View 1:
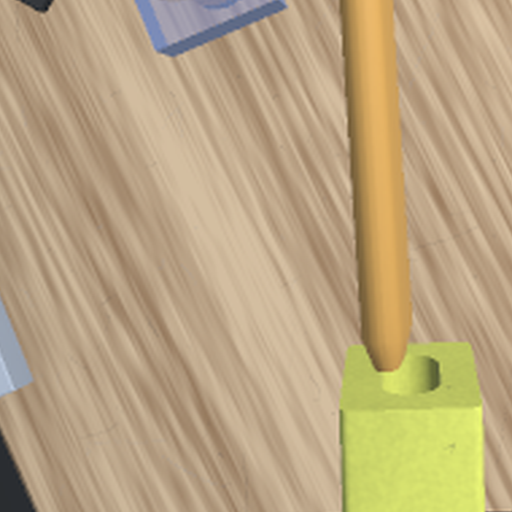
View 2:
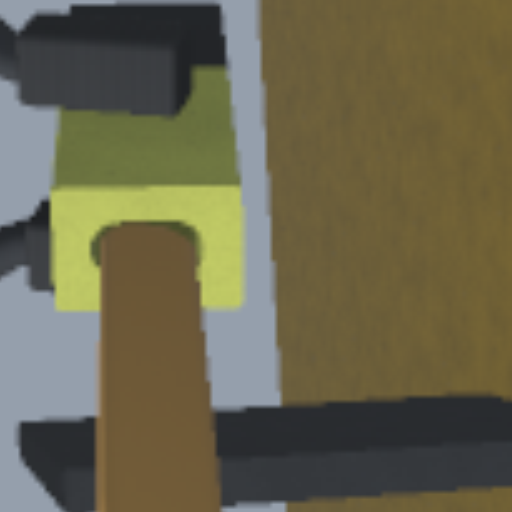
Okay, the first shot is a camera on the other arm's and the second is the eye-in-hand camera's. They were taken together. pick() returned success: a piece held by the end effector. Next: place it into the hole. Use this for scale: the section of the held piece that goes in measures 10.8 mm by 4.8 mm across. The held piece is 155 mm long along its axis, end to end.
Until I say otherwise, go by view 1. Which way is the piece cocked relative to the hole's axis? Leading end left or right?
right

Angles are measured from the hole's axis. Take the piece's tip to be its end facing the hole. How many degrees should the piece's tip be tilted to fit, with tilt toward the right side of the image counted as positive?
-2°

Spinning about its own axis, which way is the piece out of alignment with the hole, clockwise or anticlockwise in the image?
It's out clockwise.

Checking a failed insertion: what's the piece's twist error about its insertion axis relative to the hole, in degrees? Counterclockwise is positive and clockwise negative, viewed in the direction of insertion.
-11°

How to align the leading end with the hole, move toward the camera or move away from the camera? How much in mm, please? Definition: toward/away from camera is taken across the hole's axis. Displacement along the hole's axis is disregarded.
0 mm

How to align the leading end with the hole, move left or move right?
right

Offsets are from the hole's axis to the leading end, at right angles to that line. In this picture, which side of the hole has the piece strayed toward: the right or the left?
It has strayed toward the left.

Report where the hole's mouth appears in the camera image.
(409, 373)

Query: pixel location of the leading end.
(389, 362)

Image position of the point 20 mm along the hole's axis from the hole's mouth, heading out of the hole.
(405, 204)

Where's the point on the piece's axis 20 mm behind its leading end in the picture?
(379, 193)

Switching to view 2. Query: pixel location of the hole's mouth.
(147, 249)

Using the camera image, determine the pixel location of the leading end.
(147, 236)

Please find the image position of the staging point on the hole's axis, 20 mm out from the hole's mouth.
(148, 335)

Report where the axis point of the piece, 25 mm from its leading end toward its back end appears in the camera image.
(152, 338)

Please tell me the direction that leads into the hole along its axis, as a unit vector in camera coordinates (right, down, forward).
[0.03, -0.33, 0.94]

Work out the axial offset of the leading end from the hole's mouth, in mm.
1

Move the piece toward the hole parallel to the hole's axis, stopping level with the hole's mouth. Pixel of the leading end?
(147, 231)

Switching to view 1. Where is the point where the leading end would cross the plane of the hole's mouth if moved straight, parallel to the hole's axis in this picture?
(390, 374)

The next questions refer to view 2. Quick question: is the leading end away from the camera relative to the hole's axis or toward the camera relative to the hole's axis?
toward

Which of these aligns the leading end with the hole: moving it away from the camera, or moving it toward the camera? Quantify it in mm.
2 mm away
